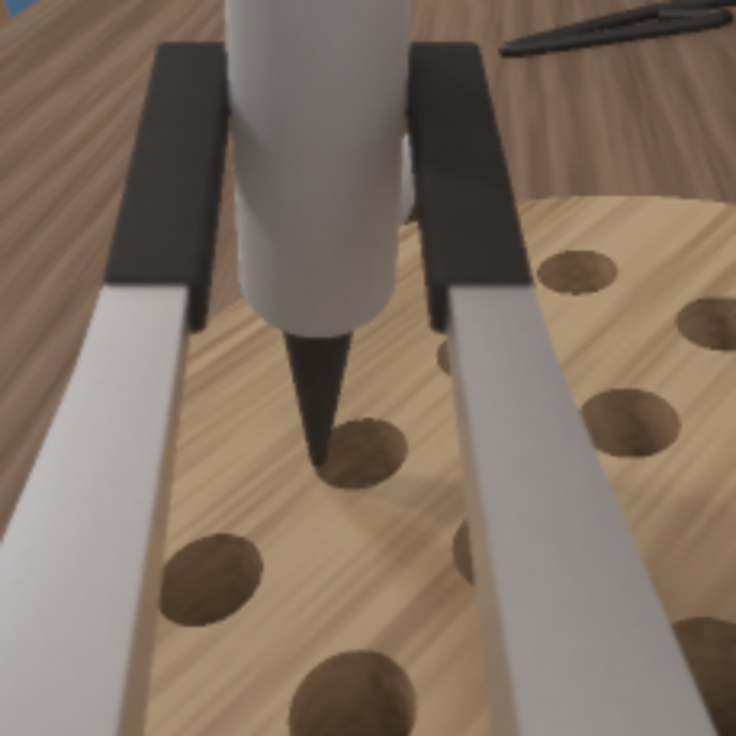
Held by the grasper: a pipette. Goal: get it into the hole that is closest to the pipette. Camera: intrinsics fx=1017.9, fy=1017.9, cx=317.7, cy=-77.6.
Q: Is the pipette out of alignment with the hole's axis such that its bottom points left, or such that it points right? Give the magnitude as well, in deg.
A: 8° left

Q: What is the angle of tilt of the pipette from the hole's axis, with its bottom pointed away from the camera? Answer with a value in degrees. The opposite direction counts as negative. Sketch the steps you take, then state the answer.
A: If it were straight, the pipette would be seen about 51° from end-on
It's seen about 33° from end-on
Its top leans 51 - 33 = 18° towards the camera, so its bottom points away from the camera
So: 18

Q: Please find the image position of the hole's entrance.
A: (359, 452)

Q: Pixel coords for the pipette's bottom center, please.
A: (318, 459)

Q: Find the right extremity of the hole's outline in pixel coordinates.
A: (406, 440)

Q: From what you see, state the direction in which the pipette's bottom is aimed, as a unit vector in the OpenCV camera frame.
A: [0.00, 0.87, 0.49]

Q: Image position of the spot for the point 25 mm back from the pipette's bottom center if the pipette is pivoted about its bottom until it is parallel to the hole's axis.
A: (285, 307)

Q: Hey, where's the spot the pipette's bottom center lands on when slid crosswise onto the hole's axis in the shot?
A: (357, 438)

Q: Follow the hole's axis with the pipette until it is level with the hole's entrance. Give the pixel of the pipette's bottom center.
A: (321, 473)
